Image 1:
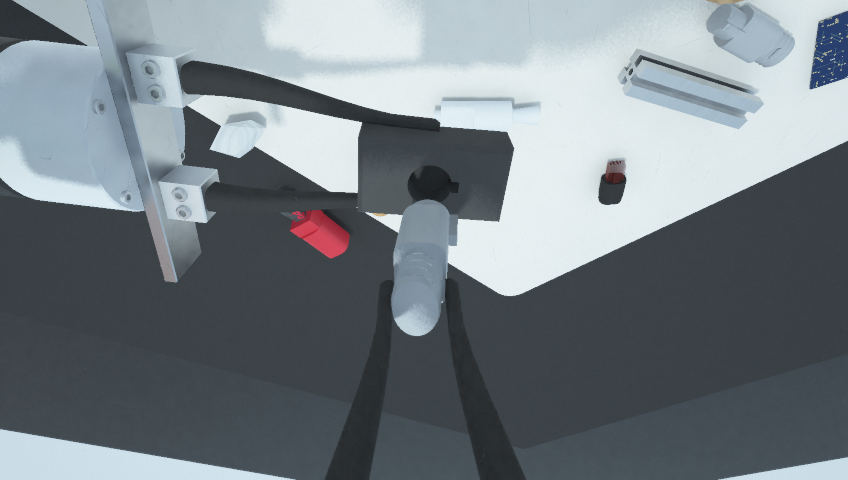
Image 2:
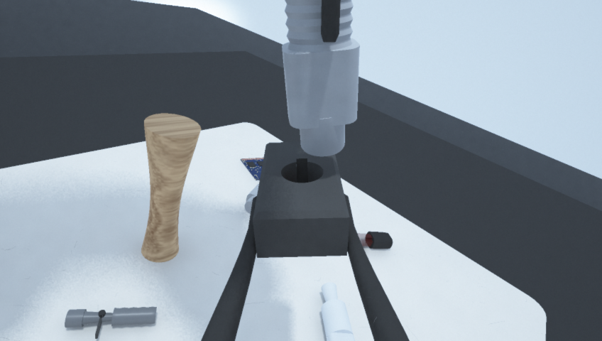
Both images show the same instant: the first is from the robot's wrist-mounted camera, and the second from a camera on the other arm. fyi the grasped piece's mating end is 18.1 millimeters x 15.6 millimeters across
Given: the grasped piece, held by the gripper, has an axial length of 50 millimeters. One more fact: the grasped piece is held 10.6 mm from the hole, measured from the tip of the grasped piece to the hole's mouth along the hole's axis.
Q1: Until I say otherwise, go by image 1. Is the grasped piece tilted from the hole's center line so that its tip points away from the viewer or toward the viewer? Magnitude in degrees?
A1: 3° away
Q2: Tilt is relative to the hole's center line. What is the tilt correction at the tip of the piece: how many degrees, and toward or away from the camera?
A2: 3° toward the camera
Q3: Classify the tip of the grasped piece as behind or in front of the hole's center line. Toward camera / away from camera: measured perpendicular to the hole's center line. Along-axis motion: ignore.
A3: Behind
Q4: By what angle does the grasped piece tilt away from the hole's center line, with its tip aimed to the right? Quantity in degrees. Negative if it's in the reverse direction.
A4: 5
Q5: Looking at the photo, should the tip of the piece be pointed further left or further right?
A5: It should be pointed further left.
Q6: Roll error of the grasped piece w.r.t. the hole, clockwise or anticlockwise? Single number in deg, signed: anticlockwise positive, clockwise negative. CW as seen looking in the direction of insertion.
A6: 6
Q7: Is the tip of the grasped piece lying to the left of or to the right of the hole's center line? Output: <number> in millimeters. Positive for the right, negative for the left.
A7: -1
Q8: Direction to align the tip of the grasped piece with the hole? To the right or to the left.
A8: Right
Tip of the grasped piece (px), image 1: (428, 218)
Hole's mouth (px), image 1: (429, 185)
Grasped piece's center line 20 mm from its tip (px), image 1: (423, 249)
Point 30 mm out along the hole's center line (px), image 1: (431, 230)
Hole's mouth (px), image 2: (302, 171)
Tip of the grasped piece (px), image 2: (322, 145)
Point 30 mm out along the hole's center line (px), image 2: (300, 92)
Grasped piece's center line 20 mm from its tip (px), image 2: (321, 91)
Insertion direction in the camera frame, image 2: [0.02, 0.87, 0.50]
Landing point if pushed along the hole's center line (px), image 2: (322, 171)
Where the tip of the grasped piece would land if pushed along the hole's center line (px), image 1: (427, 203)
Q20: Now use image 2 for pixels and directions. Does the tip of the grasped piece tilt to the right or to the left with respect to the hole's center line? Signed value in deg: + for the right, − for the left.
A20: 2
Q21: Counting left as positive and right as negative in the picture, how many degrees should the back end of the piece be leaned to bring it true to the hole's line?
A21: -2°
